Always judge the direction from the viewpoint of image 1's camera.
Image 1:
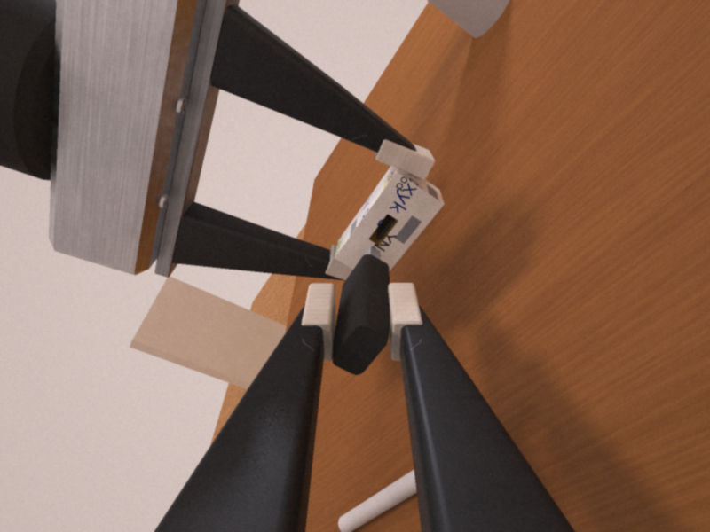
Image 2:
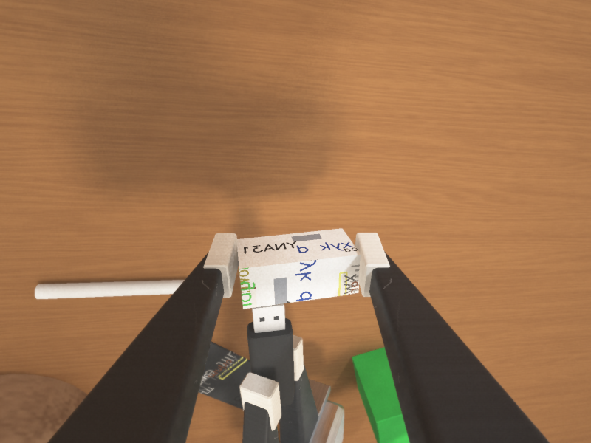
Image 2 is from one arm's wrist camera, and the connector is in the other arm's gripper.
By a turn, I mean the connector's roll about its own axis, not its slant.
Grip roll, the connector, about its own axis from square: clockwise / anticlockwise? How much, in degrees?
32° clockwise
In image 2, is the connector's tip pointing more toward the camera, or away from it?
Toward
